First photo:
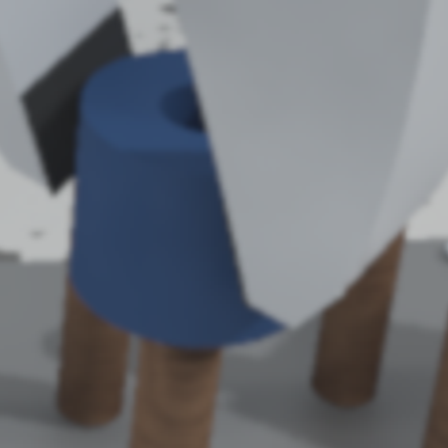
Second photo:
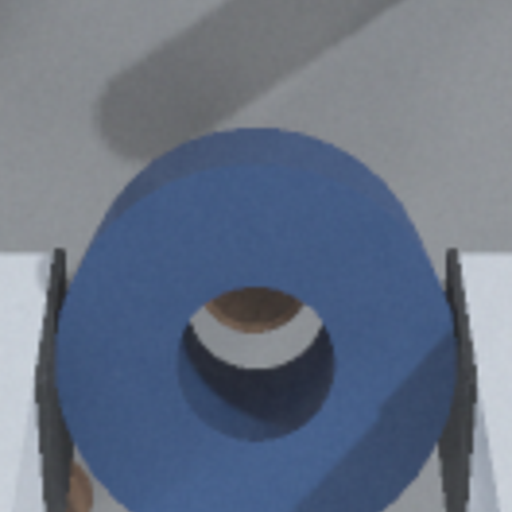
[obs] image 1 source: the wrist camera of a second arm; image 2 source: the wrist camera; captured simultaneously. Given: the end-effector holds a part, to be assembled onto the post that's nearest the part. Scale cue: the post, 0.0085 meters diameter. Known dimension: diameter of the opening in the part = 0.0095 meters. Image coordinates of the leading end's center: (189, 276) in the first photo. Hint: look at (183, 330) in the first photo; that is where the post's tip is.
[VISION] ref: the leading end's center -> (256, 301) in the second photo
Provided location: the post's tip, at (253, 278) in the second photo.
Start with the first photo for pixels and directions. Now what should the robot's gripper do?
It's lined up and straight, so slide it straight on.
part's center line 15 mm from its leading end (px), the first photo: (204, 148)
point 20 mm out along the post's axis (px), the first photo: (203, 163)
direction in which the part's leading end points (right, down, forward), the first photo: [-0.06, 0.86, 0.50]
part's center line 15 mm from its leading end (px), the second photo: (255, 348)
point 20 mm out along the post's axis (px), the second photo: (253, 337)
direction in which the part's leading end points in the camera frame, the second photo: [0.00, -0.25, 0.97]
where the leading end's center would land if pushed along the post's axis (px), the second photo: (256, 283)
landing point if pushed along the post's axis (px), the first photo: (182, 332)

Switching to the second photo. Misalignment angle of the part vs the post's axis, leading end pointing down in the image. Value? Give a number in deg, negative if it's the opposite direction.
0
